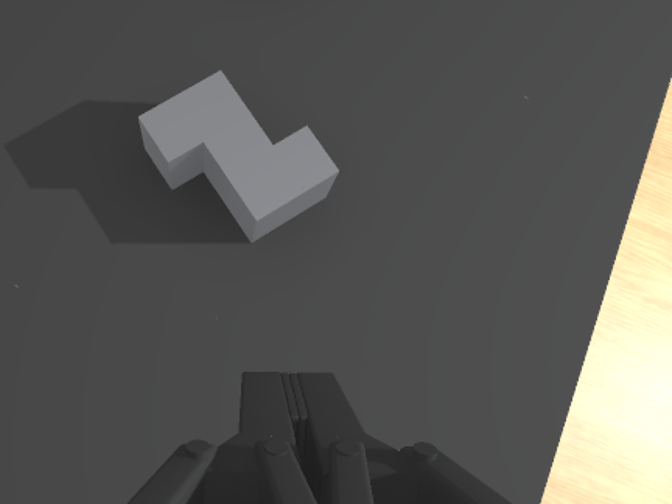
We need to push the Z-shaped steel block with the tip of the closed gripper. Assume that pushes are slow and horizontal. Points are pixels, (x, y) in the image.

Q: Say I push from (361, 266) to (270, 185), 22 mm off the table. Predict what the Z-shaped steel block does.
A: It slides along with almost no turn.
